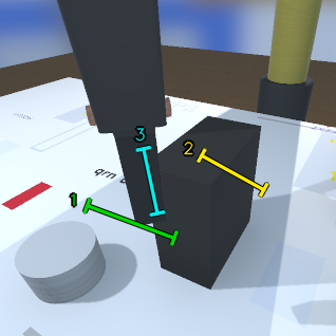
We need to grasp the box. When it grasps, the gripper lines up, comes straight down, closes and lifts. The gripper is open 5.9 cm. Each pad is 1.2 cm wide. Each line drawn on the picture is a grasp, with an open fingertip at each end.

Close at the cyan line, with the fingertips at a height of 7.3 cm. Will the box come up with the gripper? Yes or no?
No
